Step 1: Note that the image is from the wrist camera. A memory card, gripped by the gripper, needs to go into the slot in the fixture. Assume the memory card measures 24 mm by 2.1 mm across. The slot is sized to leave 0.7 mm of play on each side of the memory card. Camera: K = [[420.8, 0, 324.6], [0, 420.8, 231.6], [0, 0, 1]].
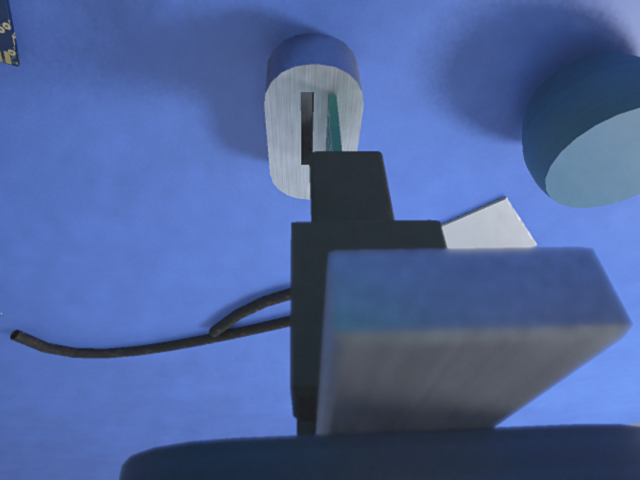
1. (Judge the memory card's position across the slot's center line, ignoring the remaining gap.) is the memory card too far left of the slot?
no
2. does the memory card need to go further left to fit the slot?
yes
